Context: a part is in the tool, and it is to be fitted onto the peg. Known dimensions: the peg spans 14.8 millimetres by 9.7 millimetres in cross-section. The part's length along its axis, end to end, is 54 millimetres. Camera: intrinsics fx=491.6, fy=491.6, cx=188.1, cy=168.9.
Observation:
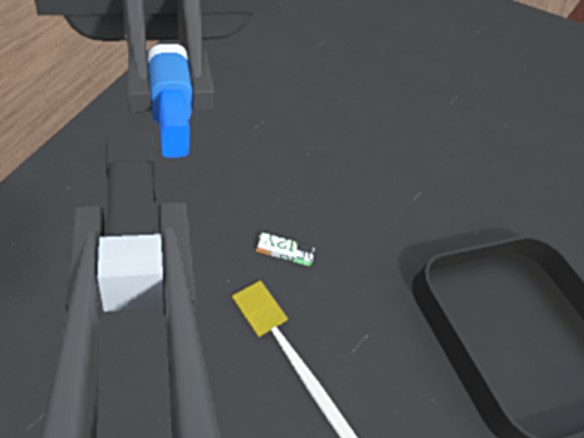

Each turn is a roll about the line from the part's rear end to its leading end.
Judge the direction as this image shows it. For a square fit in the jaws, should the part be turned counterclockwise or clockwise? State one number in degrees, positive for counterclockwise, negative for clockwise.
0
